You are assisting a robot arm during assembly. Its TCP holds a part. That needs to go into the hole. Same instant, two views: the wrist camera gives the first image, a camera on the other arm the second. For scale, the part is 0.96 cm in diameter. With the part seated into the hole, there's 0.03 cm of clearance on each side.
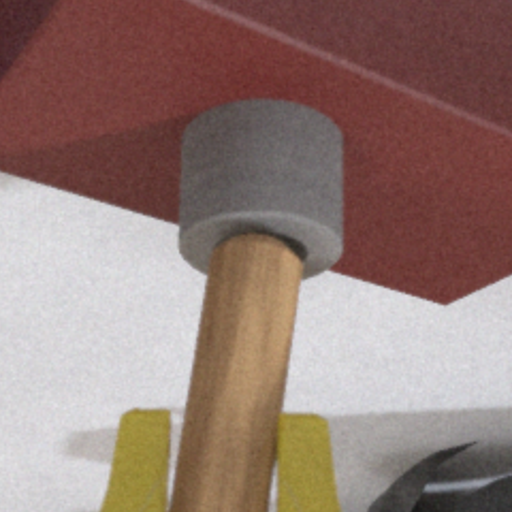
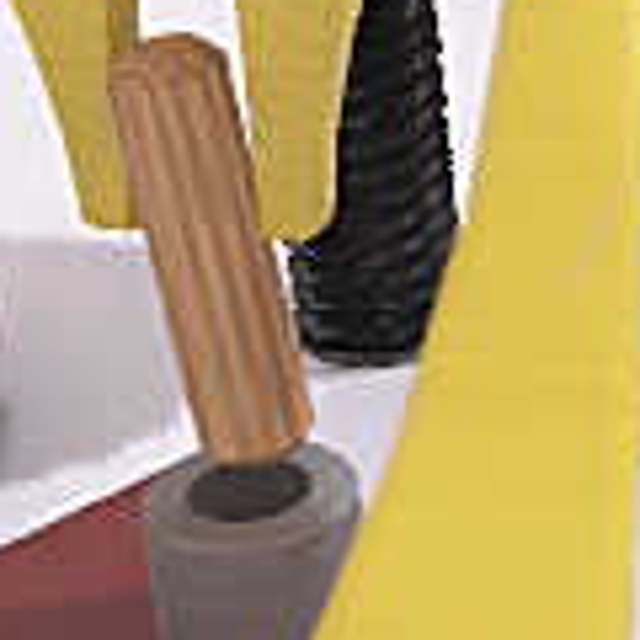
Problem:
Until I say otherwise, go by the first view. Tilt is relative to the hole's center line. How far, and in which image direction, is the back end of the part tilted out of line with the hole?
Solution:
7° to the left

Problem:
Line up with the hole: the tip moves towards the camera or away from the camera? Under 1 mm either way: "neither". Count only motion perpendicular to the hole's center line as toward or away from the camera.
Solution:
away

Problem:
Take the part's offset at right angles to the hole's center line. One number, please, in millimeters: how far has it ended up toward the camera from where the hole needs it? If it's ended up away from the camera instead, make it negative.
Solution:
+3.9 mm

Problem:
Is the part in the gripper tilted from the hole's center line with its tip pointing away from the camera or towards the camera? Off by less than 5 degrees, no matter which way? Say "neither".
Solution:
neither

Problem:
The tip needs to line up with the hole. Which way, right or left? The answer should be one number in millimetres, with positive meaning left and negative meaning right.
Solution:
-0.2

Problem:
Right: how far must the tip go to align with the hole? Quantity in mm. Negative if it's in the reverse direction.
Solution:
0.2
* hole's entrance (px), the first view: (260,253)
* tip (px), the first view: (258,248)
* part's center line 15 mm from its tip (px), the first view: (237,385)
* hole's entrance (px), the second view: (249,489)
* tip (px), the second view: (262,449)
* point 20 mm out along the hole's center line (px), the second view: (219,267)
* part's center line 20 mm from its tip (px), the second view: (205,226)
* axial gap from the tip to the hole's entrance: 1.4 mm
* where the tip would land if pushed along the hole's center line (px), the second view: (264,464)
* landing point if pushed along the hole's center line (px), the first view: (258,236)
